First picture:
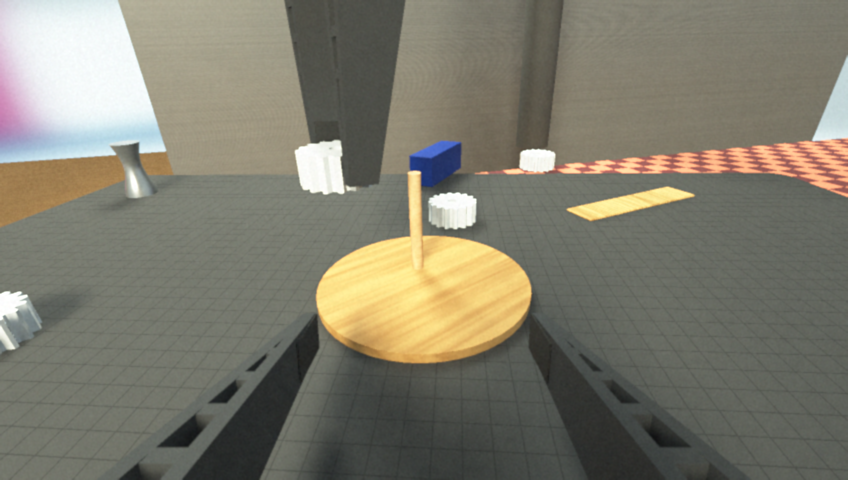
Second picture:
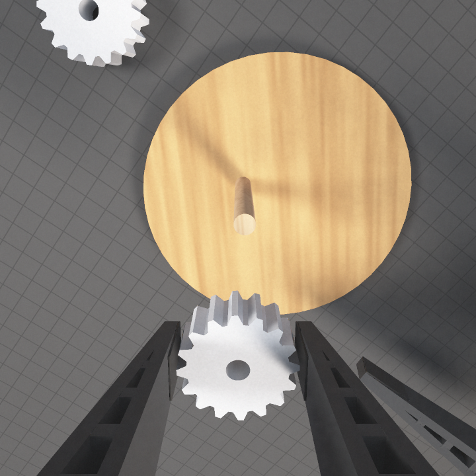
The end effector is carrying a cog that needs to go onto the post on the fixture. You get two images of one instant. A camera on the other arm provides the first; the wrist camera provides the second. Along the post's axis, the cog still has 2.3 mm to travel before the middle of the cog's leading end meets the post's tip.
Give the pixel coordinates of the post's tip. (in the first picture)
(414, 172)
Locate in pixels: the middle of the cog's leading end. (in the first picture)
(340, 181)
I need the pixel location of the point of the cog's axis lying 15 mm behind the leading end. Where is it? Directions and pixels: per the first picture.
(336, 148)
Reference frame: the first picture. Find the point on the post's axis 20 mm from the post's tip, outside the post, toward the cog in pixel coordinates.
(412, 132)
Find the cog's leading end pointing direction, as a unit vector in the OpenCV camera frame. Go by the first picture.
[0.03, 0.90, 0.44]
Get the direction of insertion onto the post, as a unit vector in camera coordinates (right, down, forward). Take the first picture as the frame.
[0.03, 0.90, 0.44]
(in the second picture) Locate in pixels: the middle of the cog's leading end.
(238, 340)
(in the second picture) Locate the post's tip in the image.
(244, 224)
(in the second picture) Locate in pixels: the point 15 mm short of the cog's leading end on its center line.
(237, 369)
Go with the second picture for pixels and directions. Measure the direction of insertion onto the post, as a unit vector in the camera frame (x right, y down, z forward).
[0.00, -0.33, 0.94]
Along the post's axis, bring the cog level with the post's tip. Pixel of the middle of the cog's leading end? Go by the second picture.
(238, 336)
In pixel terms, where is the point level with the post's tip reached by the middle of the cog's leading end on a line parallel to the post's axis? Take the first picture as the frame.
(341, 186)
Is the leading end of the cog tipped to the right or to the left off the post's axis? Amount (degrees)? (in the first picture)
0.0°
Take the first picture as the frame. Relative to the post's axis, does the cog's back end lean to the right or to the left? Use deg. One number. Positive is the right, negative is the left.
0.0
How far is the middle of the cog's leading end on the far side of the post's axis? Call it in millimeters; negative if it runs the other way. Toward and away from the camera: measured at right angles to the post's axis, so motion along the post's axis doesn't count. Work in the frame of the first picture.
-14
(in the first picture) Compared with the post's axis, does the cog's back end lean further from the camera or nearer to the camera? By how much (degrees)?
0.0°
